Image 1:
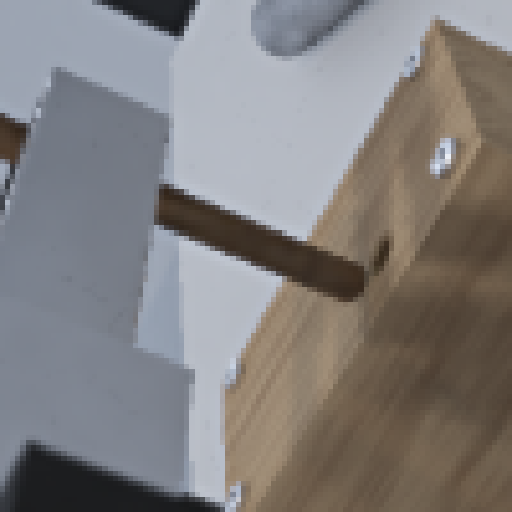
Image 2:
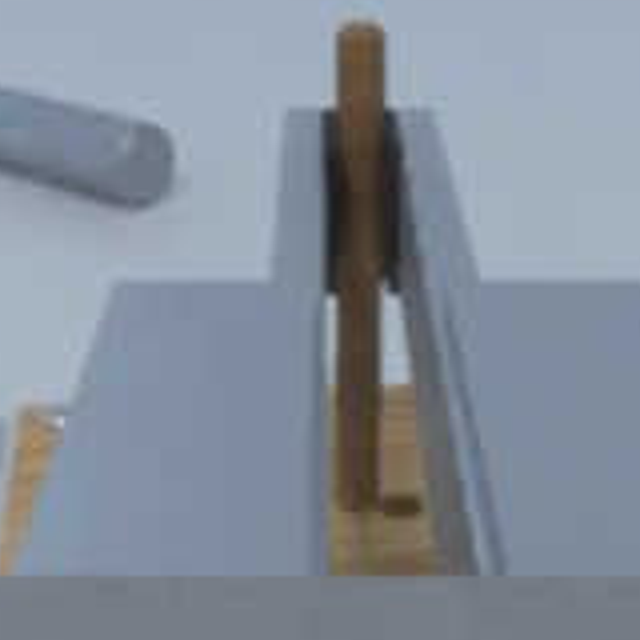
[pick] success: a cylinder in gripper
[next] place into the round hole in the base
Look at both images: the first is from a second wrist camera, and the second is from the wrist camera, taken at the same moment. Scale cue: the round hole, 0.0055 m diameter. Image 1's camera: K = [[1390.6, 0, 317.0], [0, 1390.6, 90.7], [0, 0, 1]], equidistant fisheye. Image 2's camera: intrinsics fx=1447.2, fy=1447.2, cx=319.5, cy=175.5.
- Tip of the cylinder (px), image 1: [359, 286]
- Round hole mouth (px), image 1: [380, 255]
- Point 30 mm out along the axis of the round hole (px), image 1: [159, 162]
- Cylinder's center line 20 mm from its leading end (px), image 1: [215, 227]
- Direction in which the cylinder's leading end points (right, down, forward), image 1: [0.89, 0.40, 0.23]
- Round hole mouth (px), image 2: [400, 503]
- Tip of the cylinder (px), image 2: [357, 505]
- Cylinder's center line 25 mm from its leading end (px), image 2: [358, 305]
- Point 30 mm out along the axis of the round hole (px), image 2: [405, 262]
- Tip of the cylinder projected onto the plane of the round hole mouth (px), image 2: [357, 506]
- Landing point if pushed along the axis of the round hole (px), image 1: [360, 287]
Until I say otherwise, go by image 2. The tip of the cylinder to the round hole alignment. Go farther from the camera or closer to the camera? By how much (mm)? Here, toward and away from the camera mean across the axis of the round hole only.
0.9 mm farther
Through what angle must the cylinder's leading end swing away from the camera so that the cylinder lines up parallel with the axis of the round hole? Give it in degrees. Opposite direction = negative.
0
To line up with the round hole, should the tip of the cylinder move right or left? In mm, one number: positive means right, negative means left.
5.1
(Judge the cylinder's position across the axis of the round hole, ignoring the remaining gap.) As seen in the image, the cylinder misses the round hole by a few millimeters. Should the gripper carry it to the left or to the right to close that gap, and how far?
To the right, 5.1 mm
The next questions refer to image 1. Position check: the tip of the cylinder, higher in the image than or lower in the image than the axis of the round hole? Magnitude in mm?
4.6 mm lower
